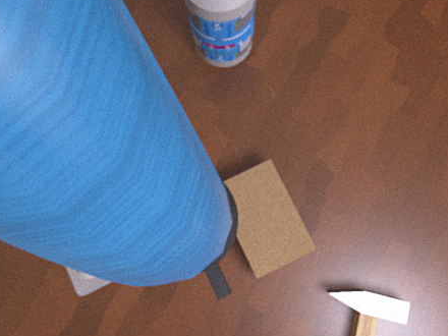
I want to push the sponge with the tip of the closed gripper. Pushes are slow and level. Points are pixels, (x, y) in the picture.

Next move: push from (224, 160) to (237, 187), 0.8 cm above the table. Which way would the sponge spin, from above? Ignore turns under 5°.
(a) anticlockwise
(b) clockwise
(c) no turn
c
